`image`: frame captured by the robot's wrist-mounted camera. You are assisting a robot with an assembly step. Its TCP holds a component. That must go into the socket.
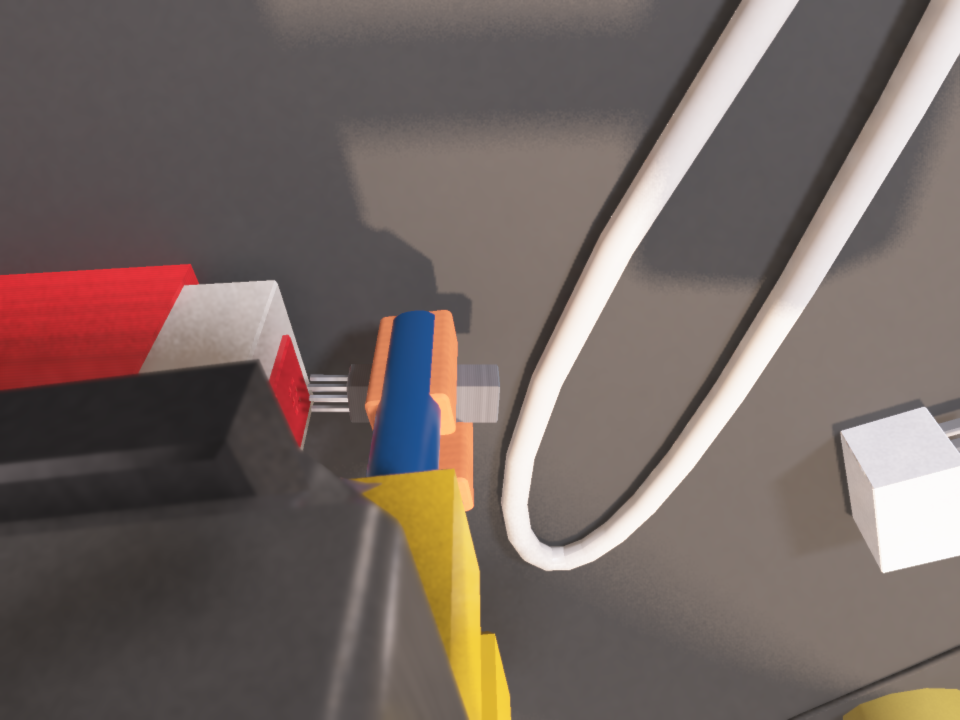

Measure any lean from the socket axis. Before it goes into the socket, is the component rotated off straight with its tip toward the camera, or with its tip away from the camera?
It's rotated with its tip toward the camera.

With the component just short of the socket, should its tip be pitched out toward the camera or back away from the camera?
Back away from the camera

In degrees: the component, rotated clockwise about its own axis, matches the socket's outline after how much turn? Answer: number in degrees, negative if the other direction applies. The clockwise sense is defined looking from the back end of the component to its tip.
-3.7

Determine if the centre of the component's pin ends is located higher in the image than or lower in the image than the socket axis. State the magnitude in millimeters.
Higher, 0.5 mm

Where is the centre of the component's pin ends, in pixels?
[311, 393]

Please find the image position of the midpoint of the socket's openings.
[294, 396]

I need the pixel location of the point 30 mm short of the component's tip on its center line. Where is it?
[479, 393]

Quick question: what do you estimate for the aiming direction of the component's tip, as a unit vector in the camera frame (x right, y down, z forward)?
[-1.00, -0.01, -0.05]

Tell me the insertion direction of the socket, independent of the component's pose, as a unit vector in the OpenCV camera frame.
[-1.00, 0.06, 0.01]

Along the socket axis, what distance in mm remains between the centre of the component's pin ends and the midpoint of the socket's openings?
3.4 mm

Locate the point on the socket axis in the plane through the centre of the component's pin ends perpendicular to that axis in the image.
[313, 395]

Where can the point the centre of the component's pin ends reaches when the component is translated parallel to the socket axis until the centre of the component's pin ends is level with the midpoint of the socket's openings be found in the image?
[292, 394]

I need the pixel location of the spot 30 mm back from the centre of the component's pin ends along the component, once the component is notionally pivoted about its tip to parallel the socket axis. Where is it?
[478, 383]

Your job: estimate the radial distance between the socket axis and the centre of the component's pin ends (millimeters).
1.6 mm
